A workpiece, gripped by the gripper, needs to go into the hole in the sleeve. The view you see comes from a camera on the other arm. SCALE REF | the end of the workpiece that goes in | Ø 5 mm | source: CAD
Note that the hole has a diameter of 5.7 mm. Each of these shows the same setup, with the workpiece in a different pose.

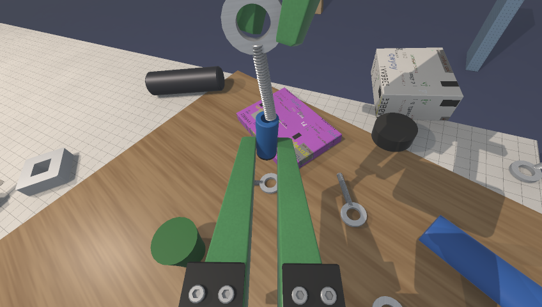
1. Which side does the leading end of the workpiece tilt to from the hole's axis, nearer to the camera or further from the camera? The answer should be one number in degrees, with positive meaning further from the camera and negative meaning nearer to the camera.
-6.4
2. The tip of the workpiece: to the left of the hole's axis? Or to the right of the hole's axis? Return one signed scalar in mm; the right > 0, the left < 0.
1.5
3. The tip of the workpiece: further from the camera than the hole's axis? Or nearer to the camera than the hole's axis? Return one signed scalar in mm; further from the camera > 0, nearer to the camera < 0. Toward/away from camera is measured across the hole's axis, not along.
-0.2
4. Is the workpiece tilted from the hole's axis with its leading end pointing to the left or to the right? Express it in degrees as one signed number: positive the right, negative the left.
9.9
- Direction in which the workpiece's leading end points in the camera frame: [0.14, 0.68, 0.72]

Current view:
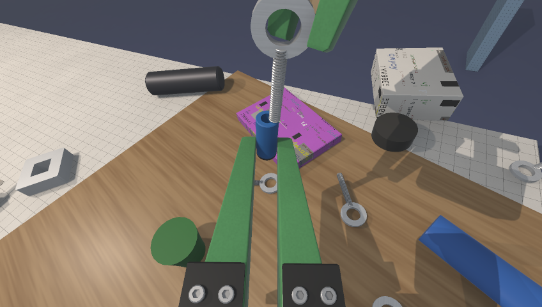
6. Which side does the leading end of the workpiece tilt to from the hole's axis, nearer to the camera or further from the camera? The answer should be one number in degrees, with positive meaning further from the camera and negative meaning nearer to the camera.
-2.6
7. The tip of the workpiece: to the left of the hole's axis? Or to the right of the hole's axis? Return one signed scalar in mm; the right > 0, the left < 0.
3.0
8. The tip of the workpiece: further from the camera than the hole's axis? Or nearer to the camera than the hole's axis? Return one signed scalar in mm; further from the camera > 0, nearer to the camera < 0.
-0.8
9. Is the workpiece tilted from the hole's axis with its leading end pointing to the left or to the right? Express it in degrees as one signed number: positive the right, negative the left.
-1.6
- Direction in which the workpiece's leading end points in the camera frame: [-0.06, 0.63, 0.78]

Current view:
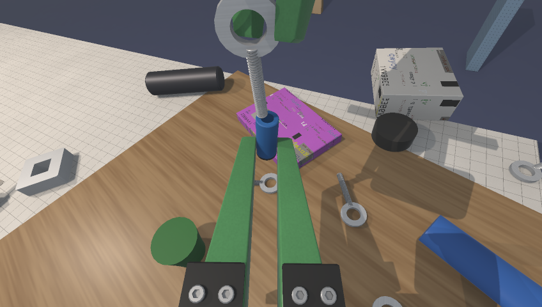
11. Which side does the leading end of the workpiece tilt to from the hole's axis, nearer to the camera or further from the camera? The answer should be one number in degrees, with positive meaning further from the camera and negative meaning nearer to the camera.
3.0
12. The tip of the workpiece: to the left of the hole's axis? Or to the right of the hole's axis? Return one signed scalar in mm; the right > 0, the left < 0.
-2.2
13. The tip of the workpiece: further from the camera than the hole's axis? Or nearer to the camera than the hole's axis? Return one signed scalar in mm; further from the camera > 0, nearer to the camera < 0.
1.1
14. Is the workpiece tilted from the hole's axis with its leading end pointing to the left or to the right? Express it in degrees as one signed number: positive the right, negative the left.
5.9
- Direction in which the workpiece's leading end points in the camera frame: [0.07, 0.55, 0.83]

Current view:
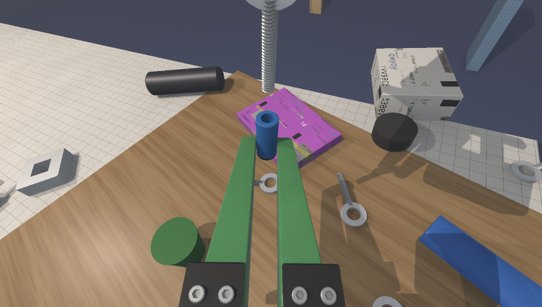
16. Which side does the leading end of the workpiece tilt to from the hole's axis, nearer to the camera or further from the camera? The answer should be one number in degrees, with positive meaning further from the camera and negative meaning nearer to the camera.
0.0
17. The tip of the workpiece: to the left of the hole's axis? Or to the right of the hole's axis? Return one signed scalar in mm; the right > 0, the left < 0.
0.0
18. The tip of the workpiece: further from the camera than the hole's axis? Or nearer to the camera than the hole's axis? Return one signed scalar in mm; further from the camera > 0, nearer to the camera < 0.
0.0
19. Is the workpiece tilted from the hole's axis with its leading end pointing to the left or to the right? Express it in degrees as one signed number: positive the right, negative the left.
0.0
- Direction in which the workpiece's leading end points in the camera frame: [-0.03, 0.59, 0.80]

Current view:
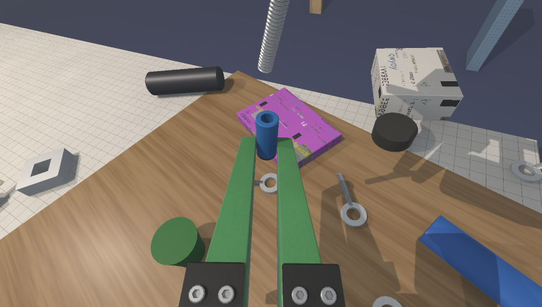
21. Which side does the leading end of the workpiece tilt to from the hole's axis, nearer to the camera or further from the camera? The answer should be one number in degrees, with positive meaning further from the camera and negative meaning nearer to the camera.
4.8
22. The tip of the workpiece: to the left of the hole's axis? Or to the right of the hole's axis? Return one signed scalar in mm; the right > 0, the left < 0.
-1.3
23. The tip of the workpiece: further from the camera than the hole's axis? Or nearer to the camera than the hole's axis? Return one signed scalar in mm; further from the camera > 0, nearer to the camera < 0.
-4.0
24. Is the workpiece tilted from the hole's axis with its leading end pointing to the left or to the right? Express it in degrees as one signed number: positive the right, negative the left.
-10.0
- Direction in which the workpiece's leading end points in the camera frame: [-0.20, 0.51, 0.83]

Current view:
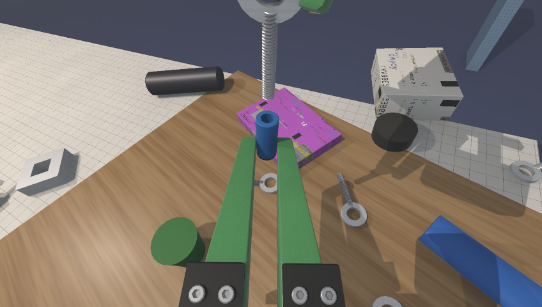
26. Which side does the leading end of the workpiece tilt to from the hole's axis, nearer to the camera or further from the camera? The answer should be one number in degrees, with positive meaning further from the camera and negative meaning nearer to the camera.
0.0
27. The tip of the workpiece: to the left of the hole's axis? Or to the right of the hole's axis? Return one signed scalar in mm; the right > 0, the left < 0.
0.1
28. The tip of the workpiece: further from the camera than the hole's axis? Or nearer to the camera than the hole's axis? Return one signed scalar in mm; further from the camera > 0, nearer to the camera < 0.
0.2
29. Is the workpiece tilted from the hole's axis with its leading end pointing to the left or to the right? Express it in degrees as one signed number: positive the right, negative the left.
0.0
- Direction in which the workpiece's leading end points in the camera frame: [-0.03, 0.59, 0.80]

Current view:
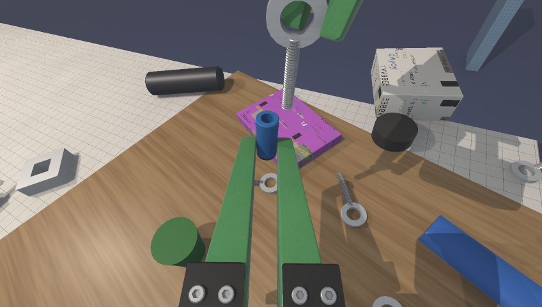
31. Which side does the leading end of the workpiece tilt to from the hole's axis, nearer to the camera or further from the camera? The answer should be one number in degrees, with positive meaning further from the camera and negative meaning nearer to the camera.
0.0
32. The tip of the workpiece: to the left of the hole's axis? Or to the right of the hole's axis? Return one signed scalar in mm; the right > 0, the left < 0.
8.2
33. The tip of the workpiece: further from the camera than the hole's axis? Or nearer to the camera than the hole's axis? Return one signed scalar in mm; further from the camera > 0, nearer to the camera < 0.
7.8
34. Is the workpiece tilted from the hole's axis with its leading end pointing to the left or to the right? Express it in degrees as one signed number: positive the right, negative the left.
0.0
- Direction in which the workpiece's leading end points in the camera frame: [-0.03, 0.59, 0.80]

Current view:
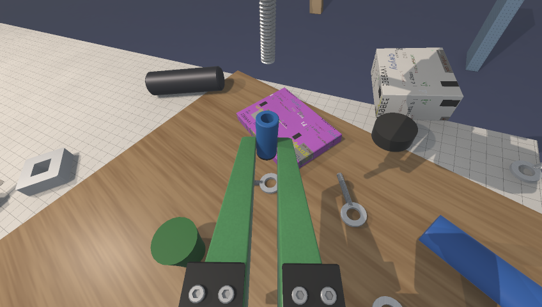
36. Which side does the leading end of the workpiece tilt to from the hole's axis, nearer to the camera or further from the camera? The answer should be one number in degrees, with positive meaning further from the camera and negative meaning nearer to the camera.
-1.3
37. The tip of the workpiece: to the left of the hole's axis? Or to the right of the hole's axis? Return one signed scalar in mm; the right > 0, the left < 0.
-0.3
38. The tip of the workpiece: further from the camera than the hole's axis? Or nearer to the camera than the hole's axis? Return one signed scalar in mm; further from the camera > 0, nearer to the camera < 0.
1.4
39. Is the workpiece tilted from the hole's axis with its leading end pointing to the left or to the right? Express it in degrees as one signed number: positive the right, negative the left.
1.4
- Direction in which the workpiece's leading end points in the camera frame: [-0.01, 0.61, 0.79]
